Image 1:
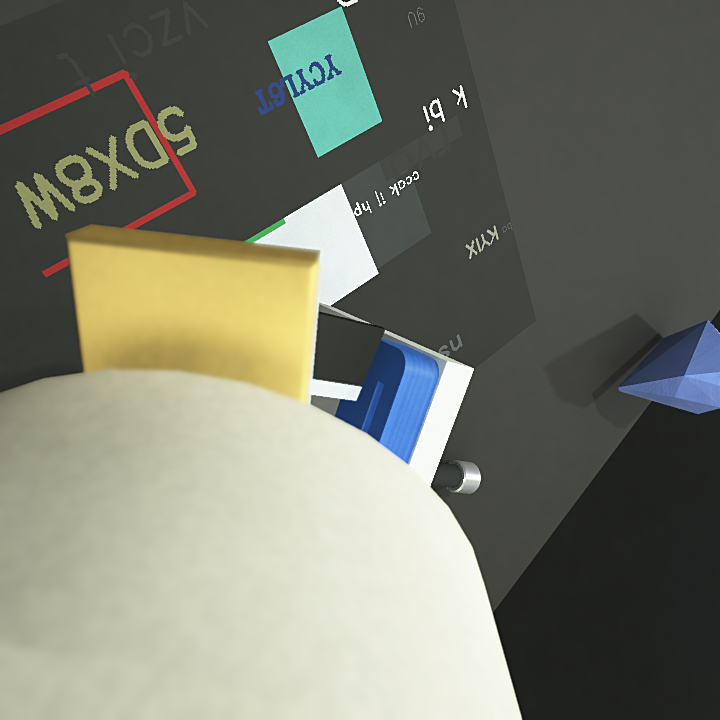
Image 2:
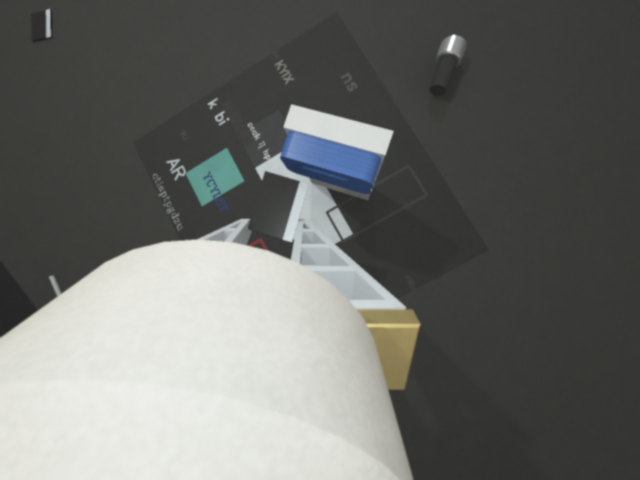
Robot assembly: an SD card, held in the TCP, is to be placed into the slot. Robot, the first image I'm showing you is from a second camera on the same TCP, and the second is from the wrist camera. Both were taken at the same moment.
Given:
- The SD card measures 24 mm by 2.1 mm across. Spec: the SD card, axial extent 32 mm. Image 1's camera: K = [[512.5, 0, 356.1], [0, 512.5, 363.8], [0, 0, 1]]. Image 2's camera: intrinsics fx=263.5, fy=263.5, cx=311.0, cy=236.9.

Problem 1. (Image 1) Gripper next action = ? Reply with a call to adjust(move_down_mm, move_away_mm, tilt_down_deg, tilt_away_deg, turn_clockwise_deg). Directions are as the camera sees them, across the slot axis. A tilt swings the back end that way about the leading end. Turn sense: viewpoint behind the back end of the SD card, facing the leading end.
adjust(16.9, 6.5, -2, 0, -9)
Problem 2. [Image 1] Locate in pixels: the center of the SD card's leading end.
(369, 364)
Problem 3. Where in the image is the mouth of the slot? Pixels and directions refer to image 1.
(368, 420)
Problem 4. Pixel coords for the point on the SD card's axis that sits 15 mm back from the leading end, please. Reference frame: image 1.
(326, 356)
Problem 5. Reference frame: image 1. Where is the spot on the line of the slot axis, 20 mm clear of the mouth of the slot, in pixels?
(314, 411)
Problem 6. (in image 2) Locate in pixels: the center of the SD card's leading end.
(287, 177)
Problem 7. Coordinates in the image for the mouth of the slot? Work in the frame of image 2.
(324, 173)
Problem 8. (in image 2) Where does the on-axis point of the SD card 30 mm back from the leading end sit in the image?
(270, 232)
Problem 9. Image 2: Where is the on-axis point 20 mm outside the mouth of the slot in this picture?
(312, 209)
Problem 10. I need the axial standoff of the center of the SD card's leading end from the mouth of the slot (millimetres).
8.4 mm
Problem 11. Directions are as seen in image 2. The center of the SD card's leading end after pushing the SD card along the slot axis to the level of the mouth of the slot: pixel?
(292, 162)
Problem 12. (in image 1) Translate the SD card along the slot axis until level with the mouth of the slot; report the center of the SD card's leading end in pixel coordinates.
(390, 369)
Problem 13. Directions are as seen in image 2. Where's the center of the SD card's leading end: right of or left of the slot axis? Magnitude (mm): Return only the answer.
Left, 18.0 mm
